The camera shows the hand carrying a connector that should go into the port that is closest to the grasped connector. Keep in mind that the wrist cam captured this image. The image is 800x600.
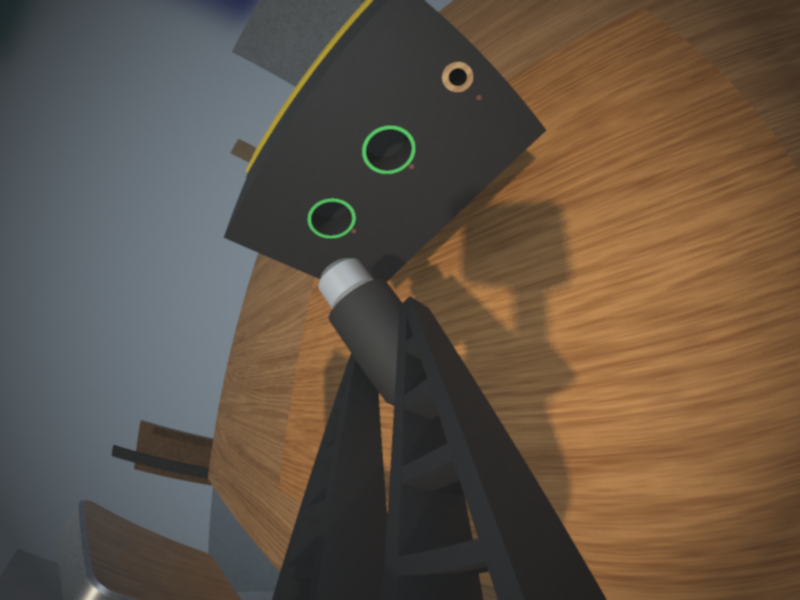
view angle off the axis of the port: 34°
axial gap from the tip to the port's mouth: 32.6 mm
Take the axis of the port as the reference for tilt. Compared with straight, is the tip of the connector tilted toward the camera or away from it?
The tip is tilted 19° toward the camera.
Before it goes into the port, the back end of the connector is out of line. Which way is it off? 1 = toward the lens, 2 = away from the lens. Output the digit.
2
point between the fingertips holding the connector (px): (387, 332)
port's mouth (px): (331, 219)
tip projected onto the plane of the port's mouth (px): (332, 217)
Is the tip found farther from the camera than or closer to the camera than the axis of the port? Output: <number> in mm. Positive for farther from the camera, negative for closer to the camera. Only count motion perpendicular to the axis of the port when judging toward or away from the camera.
-0.7
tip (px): (335, 269)
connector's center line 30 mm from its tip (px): (385, 339)
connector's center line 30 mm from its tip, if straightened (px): (341, 340)
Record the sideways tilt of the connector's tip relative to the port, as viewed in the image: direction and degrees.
Left, 28°
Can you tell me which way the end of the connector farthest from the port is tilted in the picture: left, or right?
Right
